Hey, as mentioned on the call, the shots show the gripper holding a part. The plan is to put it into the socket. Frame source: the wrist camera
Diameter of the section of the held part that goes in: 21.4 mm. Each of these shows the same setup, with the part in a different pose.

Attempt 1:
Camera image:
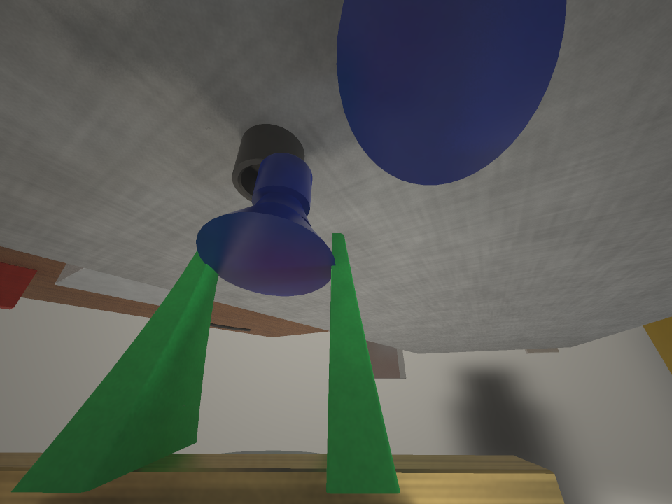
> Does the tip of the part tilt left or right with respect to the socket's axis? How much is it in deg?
Right, 1°
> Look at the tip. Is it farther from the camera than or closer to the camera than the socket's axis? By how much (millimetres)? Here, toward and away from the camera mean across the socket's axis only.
Closer, 11.3 mm
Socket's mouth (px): (268, 186)
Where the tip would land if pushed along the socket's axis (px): (286, 172)

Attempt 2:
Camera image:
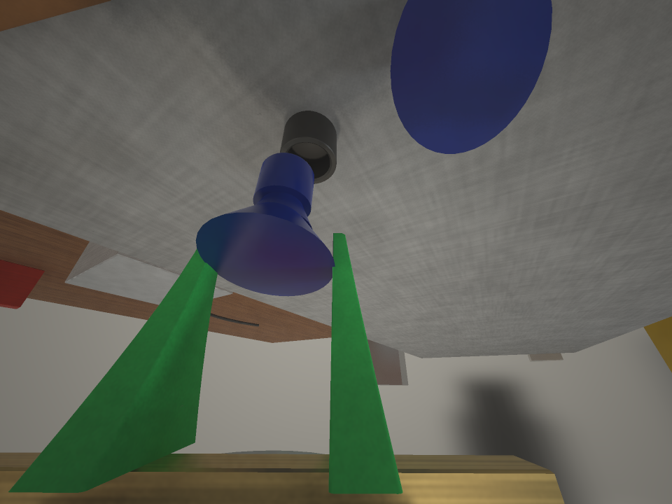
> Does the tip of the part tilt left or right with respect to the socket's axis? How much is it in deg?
Right, 1°
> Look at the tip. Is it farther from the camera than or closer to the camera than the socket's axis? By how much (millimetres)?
Closer, 15.1 mm
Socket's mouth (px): (308, 163)
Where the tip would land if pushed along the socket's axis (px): (294, 134)

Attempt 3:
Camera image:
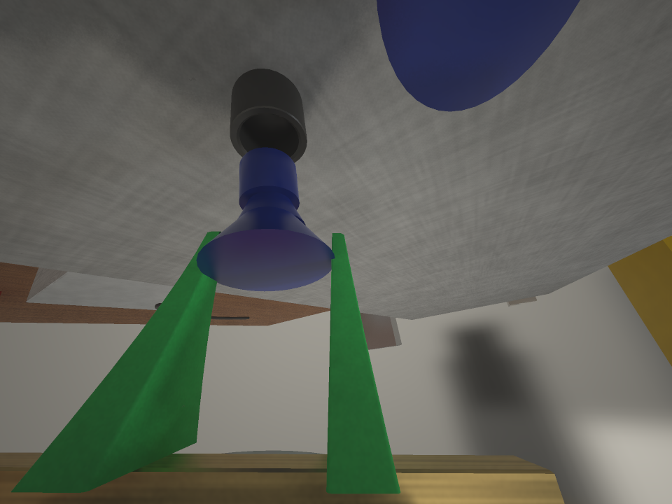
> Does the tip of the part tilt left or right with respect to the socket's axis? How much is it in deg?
0°
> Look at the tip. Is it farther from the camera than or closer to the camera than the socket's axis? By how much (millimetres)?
Farther, 2.2 mm
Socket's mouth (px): (270, 142)
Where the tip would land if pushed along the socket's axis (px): (267, 146)

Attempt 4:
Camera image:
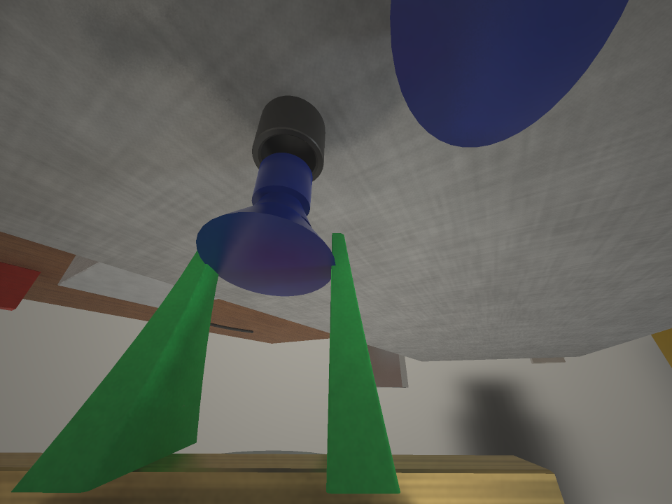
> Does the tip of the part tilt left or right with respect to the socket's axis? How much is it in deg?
0°
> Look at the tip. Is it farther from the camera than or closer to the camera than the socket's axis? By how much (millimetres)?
0.0 mm
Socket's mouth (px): (288, 161)
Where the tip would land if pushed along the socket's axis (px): (288, 161)
